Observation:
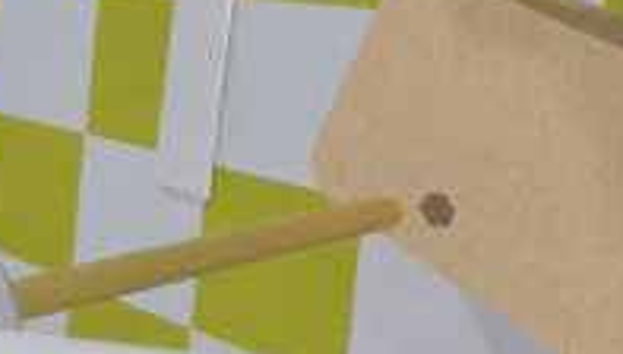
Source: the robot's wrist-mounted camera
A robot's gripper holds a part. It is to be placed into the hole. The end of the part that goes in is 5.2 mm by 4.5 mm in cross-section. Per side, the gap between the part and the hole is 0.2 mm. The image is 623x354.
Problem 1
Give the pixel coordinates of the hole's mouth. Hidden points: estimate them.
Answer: (436, 210)
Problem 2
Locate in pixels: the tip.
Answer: (388, 210)
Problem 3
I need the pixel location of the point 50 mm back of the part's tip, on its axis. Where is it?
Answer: (149, 268)
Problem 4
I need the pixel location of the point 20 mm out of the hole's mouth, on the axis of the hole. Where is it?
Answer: (357, 216)
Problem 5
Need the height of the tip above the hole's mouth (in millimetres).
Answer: 5.7 mm
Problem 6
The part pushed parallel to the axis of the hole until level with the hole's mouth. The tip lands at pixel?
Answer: (410, 209)
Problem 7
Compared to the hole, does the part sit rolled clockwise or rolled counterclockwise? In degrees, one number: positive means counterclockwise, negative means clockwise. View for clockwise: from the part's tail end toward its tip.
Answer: -3
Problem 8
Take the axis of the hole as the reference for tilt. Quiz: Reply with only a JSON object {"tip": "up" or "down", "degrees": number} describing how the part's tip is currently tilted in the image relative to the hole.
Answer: {"tip": "up", "degrees": 6}
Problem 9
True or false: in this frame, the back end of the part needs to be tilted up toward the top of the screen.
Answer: True
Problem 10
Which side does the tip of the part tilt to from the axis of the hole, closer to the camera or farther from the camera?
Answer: closer
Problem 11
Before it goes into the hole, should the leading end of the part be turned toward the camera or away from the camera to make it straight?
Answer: away
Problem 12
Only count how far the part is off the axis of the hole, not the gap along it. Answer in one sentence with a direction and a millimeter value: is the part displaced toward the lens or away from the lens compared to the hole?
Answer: It is displaced 4.1 mm away from the lens.
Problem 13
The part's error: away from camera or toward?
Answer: Away from the camera.
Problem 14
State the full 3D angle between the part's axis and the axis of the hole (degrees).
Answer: 7 deg
